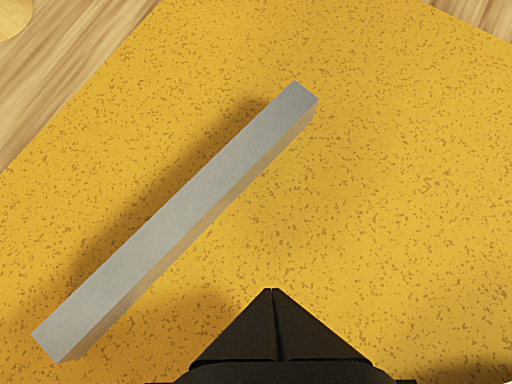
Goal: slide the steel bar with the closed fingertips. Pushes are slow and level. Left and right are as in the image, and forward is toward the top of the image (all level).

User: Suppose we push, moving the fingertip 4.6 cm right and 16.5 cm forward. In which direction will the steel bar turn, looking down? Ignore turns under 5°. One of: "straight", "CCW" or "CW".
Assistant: straight
